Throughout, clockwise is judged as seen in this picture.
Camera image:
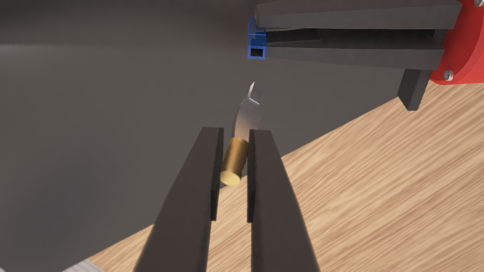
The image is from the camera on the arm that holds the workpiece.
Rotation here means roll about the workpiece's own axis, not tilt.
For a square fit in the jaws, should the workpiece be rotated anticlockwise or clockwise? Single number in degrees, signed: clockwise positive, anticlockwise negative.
-28
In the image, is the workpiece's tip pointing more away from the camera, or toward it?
Away
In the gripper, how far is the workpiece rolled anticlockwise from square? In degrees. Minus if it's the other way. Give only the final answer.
-28
